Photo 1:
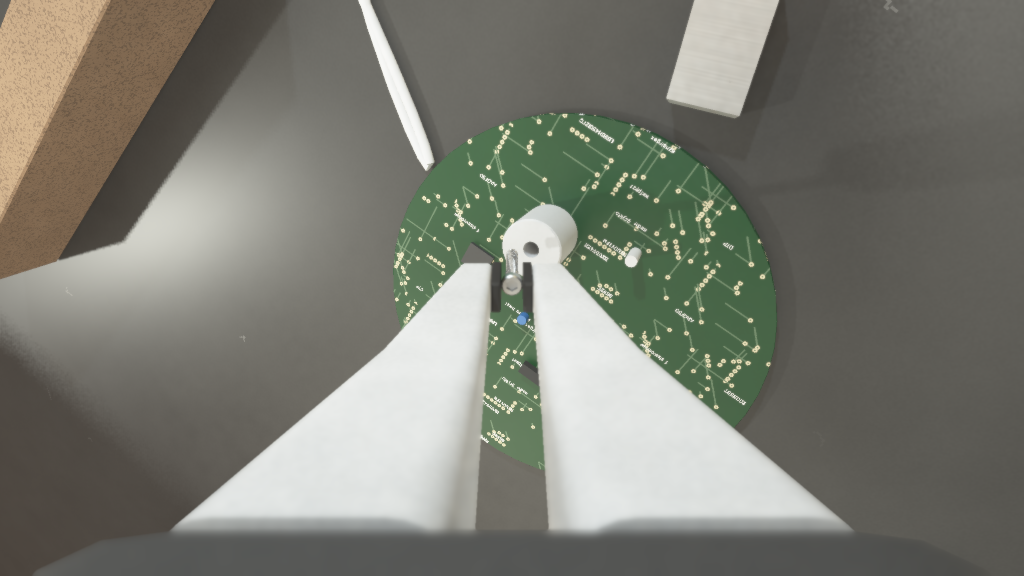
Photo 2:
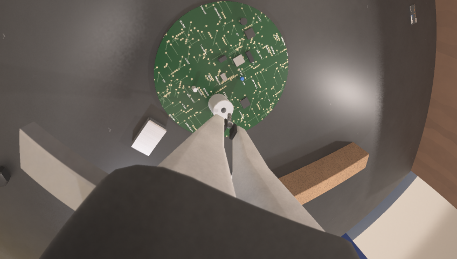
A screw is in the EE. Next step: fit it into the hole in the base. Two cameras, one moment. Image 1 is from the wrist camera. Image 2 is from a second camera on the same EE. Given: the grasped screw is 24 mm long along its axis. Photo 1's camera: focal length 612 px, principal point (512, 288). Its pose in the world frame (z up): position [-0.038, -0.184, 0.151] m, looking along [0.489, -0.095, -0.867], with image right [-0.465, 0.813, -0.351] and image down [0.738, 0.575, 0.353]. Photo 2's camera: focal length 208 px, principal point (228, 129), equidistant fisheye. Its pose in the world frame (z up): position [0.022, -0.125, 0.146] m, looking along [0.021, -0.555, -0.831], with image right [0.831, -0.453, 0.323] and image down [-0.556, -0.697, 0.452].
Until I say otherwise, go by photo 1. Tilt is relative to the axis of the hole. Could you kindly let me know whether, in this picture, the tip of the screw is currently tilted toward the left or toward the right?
The tip is tilted toward the left.
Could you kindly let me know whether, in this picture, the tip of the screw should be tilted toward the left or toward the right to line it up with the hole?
The tip should be tilted toward the right.
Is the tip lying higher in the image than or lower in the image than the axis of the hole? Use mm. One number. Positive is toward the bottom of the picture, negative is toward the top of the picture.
-0.1
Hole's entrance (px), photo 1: (531, 249)
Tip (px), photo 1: (512, 254)
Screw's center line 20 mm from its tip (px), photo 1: (512, 279)
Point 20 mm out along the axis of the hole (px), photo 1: (503, 275)
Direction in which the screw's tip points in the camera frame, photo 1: [0.00, -0.34, 0.94]
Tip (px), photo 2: (229, 114)
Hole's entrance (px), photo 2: (223, 110)
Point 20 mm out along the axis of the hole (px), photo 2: (232, 121)
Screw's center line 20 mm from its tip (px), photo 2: (229, 123)
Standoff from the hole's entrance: 5.2 mm
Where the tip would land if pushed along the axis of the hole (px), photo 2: (227, 112)
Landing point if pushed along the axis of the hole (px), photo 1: (518, 247)
